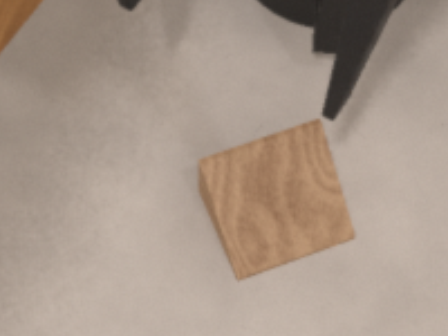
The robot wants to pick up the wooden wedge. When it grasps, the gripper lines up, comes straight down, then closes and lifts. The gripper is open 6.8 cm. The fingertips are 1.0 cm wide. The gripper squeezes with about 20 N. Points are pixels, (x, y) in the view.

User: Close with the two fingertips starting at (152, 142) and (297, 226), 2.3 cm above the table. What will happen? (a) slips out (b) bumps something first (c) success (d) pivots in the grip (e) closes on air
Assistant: a
